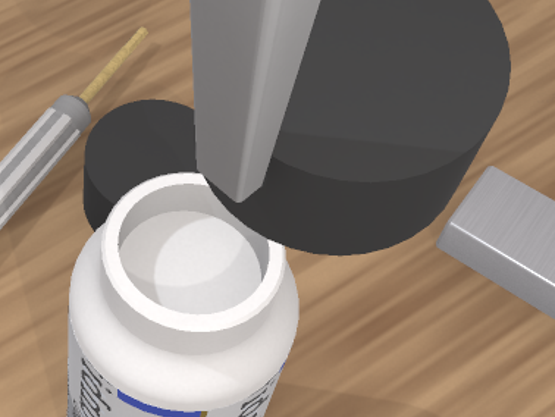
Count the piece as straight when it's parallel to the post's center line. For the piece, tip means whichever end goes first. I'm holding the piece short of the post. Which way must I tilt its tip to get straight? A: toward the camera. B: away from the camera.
A
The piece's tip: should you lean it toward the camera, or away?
toward
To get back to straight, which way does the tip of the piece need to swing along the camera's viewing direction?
Toward the camera
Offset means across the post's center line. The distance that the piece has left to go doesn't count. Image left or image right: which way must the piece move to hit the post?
Image left
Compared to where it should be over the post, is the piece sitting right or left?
right
